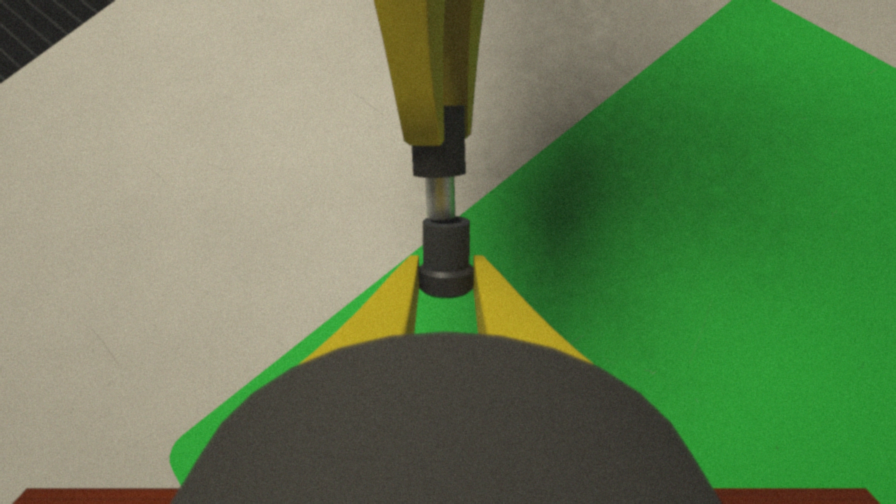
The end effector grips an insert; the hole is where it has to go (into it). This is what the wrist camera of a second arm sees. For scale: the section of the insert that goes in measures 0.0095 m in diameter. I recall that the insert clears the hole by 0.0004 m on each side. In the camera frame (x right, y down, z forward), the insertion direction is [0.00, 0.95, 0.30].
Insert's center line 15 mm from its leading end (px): [439, 171]
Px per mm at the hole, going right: 3.1
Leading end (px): [441, 217]

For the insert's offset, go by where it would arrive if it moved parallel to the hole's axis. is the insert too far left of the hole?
yes
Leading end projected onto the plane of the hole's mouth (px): [441, 218]

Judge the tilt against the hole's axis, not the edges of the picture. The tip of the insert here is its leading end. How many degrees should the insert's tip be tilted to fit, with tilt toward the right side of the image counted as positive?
-2°

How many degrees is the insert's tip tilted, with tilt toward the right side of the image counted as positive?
2°
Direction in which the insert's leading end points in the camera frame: [0.04, 0.96, 0.29]
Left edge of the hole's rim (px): [430, 220]
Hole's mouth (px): [446, 220]
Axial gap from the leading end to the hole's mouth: 0 mm

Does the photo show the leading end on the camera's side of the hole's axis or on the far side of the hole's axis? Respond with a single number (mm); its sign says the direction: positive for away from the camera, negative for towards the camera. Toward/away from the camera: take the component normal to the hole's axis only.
+3

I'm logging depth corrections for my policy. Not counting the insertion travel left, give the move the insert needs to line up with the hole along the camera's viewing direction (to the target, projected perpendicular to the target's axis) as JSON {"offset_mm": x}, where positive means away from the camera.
{"offset_mm": -3}
